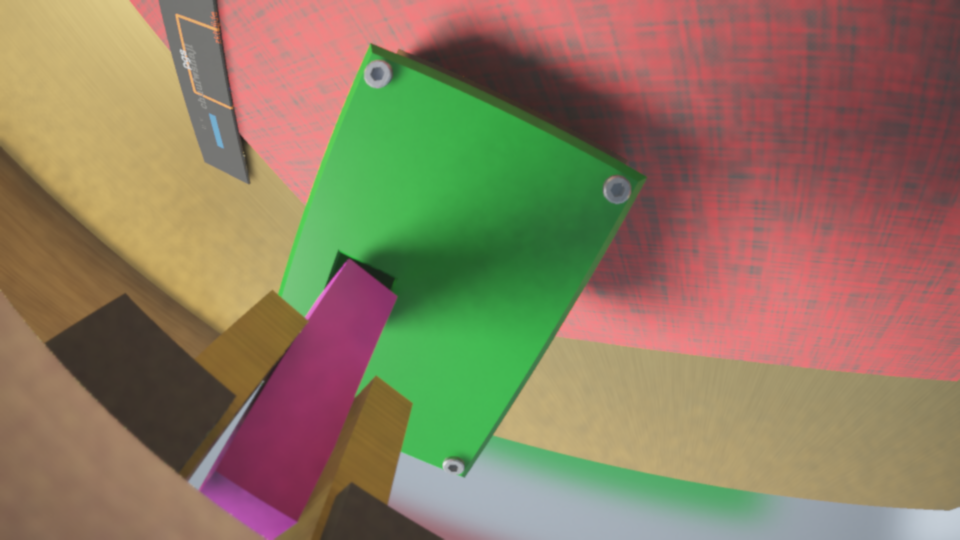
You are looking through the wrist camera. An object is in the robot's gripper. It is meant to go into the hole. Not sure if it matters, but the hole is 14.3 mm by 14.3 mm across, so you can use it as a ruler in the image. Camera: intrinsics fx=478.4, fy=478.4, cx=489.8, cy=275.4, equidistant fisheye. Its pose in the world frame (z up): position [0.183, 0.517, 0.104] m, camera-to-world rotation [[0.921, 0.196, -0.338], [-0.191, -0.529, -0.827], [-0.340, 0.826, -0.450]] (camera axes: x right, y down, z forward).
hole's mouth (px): x=356, y=291
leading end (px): x=357, y=296
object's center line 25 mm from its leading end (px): x=319, y=363
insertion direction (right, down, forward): [0.05, -0.34, 0.94]
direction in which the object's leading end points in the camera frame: [0.06, -0.48, 0.88]
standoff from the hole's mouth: 1.6 mm
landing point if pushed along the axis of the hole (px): x=359, y=294
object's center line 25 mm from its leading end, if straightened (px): x=317, y=347

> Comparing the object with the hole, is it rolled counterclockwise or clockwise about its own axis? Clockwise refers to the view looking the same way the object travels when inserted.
clockwise

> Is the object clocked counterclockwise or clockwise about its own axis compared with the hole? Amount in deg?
17° clockwise

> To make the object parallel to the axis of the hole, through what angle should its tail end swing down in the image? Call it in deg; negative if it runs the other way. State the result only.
-9

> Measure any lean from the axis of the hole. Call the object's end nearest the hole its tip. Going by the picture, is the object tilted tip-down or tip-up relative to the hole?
tip-up

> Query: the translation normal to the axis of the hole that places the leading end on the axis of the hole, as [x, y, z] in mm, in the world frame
[-0.5, 0.5, -0.2]

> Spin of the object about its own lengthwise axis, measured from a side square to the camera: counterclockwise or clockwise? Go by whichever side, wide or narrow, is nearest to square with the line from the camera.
clockwise

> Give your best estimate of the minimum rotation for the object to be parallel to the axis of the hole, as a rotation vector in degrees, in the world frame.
[-8, 2, 2]

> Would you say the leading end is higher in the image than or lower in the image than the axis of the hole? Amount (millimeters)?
0.6 mm lower

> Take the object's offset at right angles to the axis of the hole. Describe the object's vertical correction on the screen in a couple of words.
Move it up
